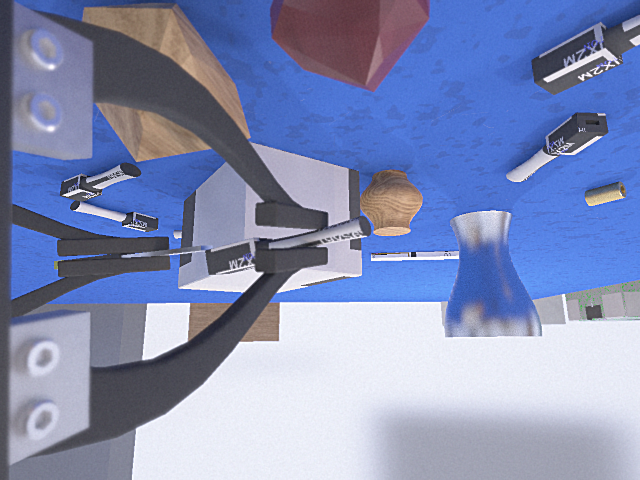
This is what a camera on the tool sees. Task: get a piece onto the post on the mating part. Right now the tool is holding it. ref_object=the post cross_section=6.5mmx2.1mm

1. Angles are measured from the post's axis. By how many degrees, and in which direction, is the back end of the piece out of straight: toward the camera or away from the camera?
8.7°, away from the camera
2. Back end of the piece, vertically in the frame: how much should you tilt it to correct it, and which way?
6.9°, down
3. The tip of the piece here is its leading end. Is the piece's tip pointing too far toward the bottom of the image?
Yes
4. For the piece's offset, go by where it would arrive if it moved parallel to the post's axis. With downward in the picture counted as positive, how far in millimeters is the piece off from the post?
+6.5 mm
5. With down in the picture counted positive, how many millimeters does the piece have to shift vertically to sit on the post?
-6.5 mm
